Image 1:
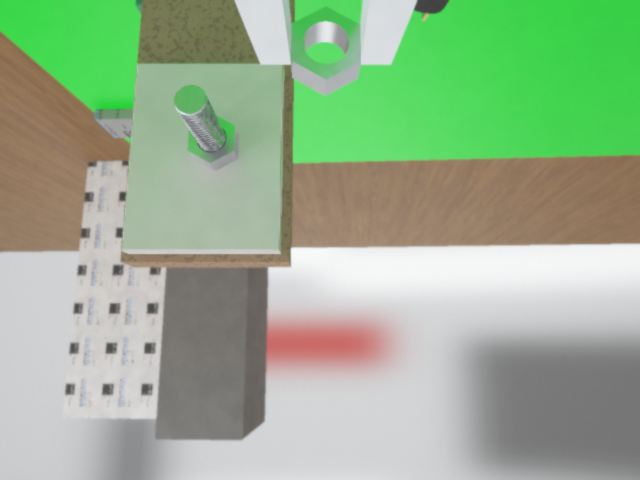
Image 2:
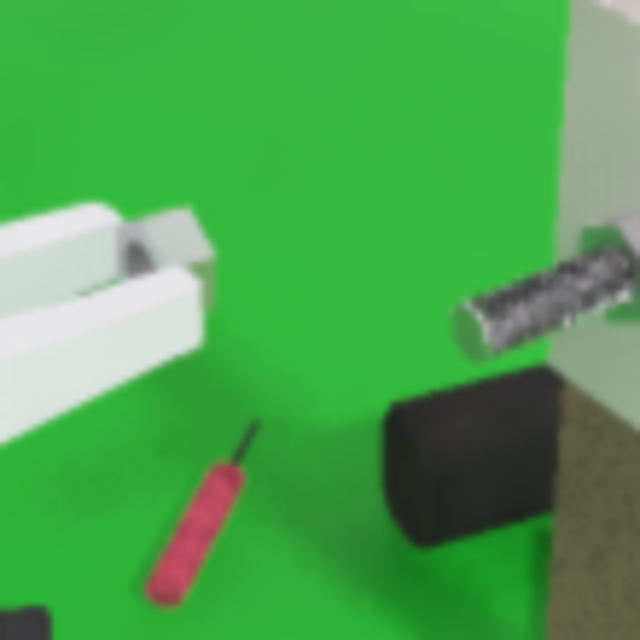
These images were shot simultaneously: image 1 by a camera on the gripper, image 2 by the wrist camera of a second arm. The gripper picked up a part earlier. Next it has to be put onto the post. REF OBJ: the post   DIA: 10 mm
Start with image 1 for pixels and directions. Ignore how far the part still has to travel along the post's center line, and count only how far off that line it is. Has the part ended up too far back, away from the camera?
No

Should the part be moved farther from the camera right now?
Yes

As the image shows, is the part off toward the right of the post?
Yes

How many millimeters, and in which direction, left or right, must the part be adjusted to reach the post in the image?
37.4 mm, left

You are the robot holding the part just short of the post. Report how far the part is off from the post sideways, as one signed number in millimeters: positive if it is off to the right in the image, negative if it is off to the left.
+37.4 mm
